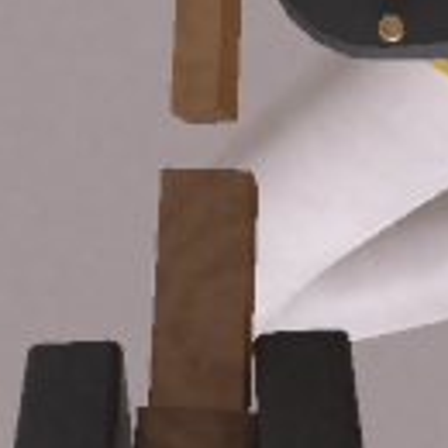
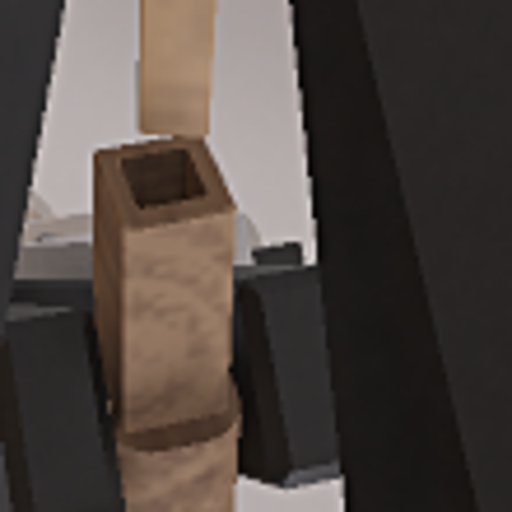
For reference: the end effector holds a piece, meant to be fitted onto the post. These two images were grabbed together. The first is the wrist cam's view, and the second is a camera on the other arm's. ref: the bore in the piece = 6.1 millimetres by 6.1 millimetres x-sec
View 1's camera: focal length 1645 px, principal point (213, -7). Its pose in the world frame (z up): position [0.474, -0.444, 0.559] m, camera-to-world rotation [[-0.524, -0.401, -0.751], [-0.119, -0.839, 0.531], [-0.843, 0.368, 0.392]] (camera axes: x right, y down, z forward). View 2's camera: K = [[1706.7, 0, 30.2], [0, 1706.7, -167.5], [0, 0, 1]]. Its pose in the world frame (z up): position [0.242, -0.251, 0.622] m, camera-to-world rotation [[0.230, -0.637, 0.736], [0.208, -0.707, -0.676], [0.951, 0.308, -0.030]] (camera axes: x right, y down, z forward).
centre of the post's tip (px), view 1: (203, 116)
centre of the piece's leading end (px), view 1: (210, 177)
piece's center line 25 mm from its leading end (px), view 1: (200, 412)
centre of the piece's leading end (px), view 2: (162, 177)
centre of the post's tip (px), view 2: (173, 110)
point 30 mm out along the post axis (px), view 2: (164, 350)
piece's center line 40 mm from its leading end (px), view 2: (158, 485)
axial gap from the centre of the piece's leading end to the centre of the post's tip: 0.65 cm
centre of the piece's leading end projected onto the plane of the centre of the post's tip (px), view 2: (164, 120)
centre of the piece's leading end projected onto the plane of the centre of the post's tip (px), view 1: (213, 119)
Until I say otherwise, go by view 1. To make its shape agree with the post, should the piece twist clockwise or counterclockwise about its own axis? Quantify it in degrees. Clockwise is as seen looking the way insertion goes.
counterclockwise, 19 deg
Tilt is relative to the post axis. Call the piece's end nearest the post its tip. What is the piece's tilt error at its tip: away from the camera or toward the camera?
The tip is off by 2° toward the camera.
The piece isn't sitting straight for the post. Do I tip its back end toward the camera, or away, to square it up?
Toward
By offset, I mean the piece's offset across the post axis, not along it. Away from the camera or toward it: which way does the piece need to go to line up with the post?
toward
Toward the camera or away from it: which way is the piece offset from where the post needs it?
Away
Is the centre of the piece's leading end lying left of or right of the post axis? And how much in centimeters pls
right, 0.11 cm
